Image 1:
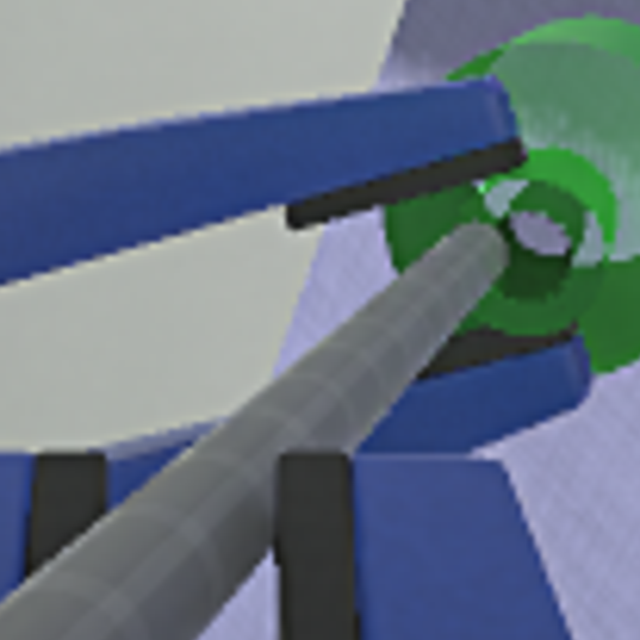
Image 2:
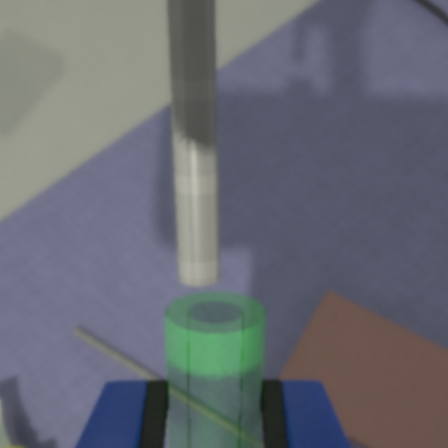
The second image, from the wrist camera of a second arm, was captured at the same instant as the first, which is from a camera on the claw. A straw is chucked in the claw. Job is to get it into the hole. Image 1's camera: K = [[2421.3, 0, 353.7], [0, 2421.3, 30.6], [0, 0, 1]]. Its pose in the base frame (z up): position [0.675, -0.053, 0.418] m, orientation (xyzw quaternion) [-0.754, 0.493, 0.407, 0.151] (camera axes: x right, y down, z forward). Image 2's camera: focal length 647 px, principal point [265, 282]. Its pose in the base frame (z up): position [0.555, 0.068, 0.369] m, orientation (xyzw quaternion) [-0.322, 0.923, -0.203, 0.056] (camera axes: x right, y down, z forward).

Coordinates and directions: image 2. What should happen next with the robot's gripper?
Move the straw 2 mm right and 3 mm to the far side. Then push it straight in.

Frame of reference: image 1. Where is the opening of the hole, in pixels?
[526, 257]

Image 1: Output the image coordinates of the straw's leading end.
[475, 253]

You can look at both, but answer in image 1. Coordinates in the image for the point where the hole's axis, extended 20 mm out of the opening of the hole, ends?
[507, 293]

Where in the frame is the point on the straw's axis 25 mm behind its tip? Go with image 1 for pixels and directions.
[438, 290]

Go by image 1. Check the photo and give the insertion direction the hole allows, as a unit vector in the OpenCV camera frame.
[0.14, -0.03, 0.99]

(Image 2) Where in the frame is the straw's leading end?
[199, 278]

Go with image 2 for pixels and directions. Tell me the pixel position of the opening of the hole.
[215, 311]

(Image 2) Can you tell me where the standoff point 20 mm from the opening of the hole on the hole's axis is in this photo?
[217, 147]

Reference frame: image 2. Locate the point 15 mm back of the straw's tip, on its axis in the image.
[195, 146]

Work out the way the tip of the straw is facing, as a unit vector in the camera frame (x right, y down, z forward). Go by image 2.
[-0.01, 0.92, 0.38]

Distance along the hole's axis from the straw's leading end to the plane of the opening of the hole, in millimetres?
6 mm

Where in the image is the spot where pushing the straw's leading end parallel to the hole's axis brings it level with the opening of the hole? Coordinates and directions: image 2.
[199, 321]

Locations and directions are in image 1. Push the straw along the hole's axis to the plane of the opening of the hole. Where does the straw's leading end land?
[482, 244]

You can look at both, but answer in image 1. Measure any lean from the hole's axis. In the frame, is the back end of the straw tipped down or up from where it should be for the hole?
up

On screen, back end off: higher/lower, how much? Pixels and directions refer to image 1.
Higher, 2°
